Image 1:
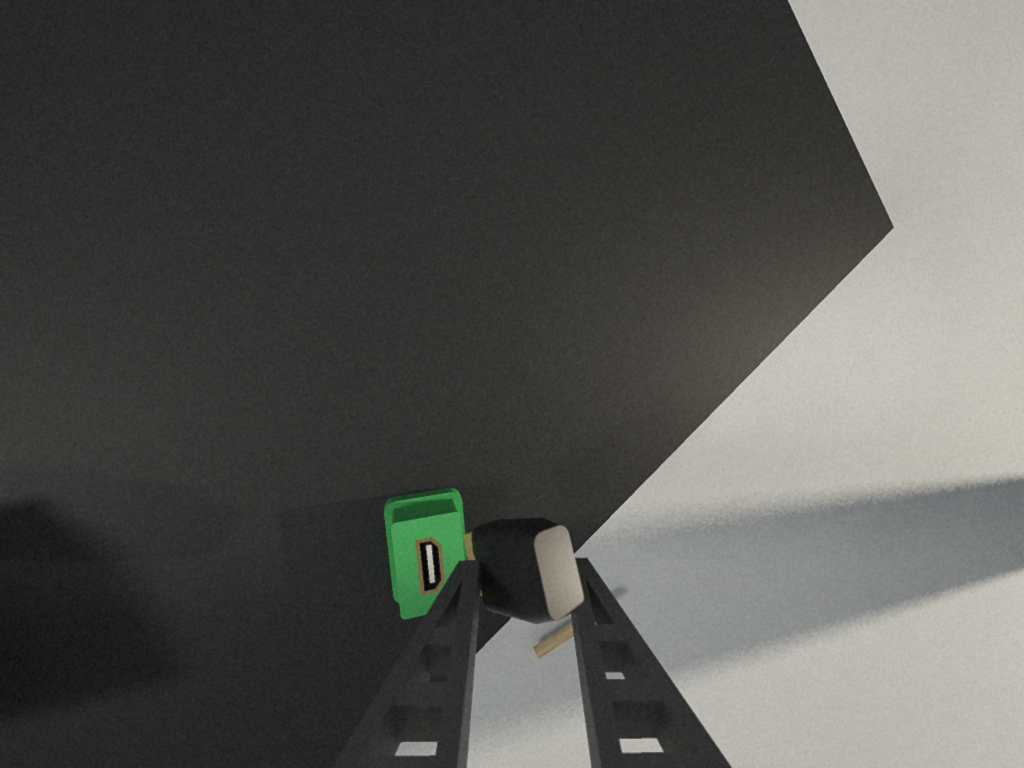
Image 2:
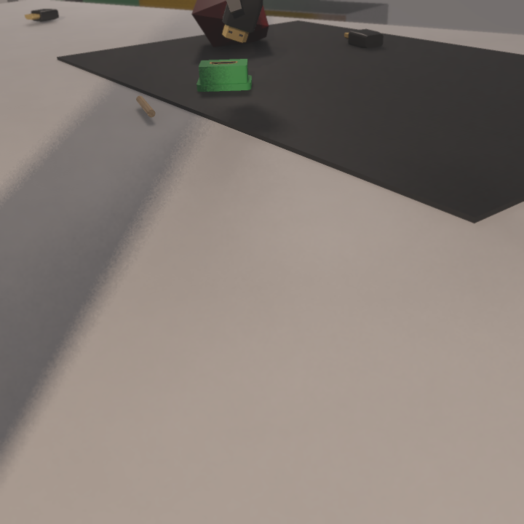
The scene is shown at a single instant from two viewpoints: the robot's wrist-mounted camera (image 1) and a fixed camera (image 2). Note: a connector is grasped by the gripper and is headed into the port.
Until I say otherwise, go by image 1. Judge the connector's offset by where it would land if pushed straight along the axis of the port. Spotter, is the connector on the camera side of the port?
Yes
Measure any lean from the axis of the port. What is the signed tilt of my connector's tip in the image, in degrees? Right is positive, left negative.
-24°
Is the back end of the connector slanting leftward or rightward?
It slants rightward.
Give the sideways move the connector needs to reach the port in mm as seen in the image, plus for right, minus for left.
-11 mm
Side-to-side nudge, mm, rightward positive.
-11 mm
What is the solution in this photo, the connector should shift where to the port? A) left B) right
A
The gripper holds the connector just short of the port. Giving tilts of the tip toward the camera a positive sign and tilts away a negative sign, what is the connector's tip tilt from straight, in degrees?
-18°
